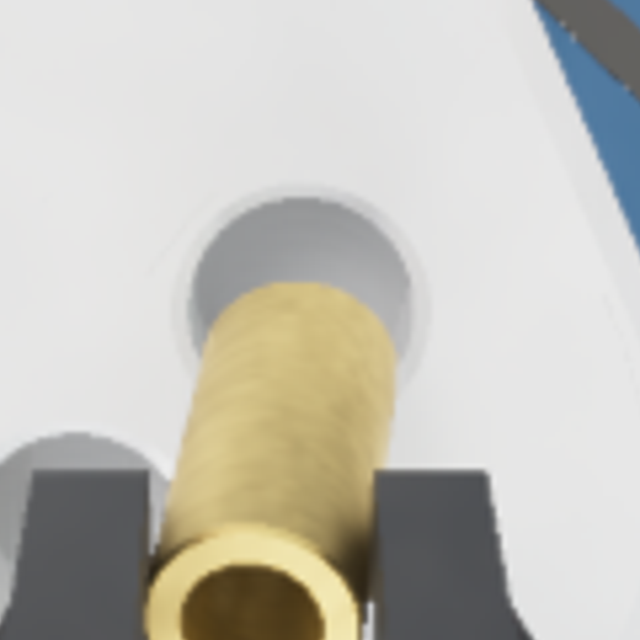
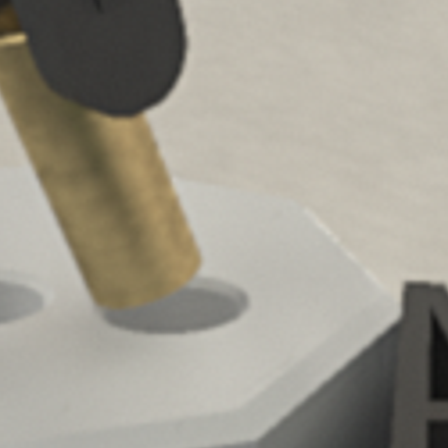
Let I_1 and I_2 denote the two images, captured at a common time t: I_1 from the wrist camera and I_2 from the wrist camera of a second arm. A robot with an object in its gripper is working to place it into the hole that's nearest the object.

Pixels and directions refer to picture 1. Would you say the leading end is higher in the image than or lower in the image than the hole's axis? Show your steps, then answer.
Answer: Leading end at (300, 369), hole at (301, 312)
Gap along the axis ≈ 2.9 mm
Pushed straight in, it lands at (300, 358)
Its miss has a component of 46.1 px toward the bottom of the picture
Scale that way ≈ 20.59 px/mm
Offset = 46.1 / 20.59 = 2.2 mm
Final answer: lower
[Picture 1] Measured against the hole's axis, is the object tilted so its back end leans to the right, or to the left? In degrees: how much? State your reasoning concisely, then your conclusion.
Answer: Leading end at (300, 369)
20 mm back along its center line: (258, 593)
If it were straight, that would be at (302, 456)
The difference has a component of 43.9 px to the left
At about 24.21 px/mm, that's 43.9 / 24.21 = 1.8 mm
Its back end leans asin(1.8 / 20) = 5° that way, so its leading end points to the right
Final answer: left, 5°
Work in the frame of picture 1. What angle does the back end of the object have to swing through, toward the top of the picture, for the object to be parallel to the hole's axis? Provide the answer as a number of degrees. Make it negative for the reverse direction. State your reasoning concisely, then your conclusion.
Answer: Leading end at (300, 369)
20 mm back along its center line: (258, 593)
If it were straight, that would be at (302, 456)
The difference has a component of 142.1 px toward the bottom of the picture
At about 23.61 px/mm, that's 142.1 / 23.61 = 6.0 mm
Its back end leans asin(6.0 / 20) = 17° that way, so its leading end points toward the top of the picture
Final answer: 17
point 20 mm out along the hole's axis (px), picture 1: (302, 389)
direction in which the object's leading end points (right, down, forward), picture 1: [0.10, -0.47, 0.88]
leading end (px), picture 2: (146, 276)
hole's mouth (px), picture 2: (171, 303)
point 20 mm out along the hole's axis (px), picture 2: (160, 59)
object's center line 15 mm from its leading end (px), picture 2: (74, 106)
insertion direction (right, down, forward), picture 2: [-0.04, 0.90, 0.44]
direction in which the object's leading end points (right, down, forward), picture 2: [0.24, 0.80, 0.55]
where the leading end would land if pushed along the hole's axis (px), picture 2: (148, 309)
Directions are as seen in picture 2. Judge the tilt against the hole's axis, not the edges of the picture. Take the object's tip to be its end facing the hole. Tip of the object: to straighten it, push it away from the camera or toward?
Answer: Toward
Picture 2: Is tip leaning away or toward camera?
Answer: away
